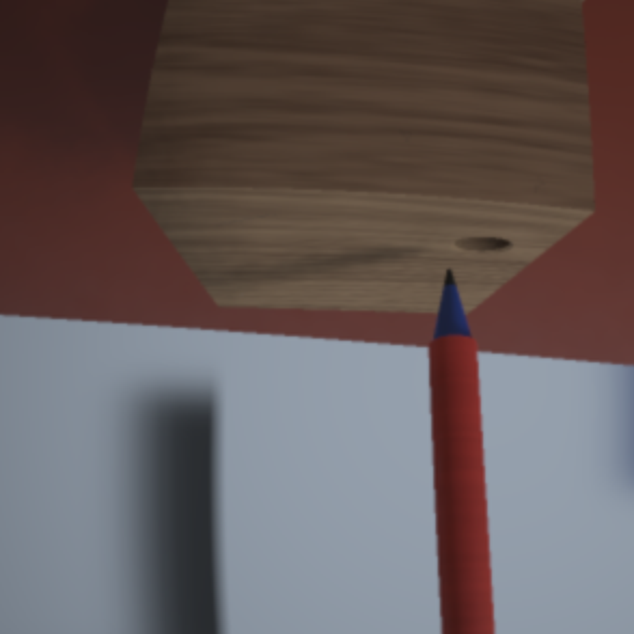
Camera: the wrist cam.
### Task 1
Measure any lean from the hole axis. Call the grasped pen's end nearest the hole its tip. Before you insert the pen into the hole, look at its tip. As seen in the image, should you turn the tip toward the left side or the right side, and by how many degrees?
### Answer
The right side, 3 degrees
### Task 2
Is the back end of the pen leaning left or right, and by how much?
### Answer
Right, 3°
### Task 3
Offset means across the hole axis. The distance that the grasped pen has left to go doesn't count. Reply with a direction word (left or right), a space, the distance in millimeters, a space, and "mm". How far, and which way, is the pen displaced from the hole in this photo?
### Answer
left 5 mm
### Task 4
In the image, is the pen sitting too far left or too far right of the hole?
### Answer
Left
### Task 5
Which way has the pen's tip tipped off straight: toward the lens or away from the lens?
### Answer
Away from the lens, by 14°.
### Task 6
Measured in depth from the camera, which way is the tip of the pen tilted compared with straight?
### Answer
Away from the camera
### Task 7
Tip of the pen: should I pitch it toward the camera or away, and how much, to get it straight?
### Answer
Toward, 14°
